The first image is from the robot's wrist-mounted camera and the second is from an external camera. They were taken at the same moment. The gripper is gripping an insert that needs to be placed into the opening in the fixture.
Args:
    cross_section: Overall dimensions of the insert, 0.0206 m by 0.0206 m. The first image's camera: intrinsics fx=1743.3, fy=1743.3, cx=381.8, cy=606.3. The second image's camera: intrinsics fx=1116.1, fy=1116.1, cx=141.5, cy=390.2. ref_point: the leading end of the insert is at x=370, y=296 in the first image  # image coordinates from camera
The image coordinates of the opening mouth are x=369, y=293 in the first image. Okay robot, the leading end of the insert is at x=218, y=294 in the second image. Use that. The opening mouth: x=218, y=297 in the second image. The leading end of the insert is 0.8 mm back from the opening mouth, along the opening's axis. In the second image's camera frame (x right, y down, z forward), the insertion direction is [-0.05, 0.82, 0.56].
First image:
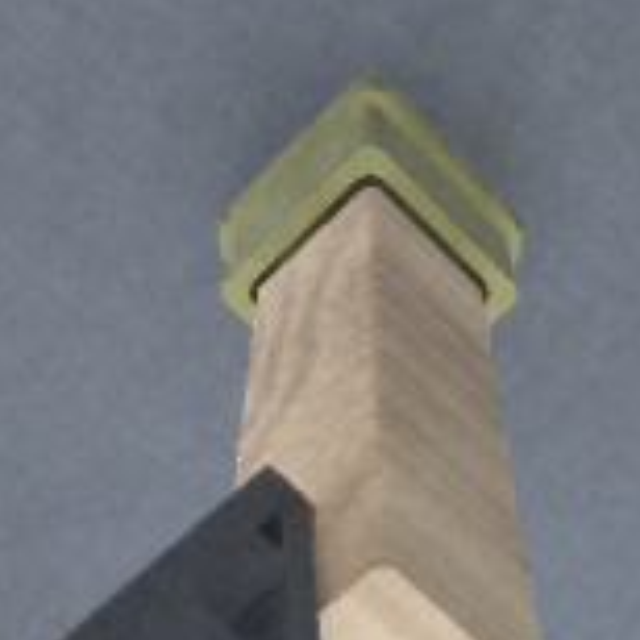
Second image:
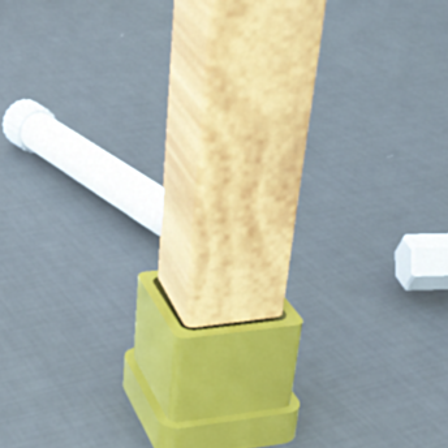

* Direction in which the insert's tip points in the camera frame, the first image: [-0.01, -0.53, 0.85]
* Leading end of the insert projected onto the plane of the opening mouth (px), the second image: x=218, y=297
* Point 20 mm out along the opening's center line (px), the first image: x=368, y=352
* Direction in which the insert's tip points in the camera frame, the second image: [-0.04, 0.80, 0.60]
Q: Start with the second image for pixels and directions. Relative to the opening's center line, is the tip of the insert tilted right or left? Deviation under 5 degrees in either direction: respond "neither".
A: neither
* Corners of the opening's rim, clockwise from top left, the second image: x=149, y=276, x=249, y=266, x=291, y=319, x=184, y=331
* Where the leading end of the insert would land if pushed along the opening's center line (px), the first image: x=370, y=294
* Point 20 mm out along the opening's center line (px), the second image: x=227, y=207
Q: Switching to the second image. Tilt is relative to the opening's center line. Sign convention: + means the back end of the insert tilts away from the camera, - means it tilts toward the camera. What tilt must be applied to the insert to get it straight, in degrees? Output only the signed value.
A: +3
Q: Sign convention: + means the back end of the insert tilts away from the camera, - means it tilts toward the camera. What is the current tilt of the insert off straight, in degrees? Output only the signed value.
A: -3
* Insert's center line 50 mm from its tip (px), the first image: x=374, y=488
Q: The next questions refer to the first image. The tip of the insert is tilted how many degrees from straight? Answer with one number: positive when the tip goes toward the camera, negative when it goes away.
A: +3°
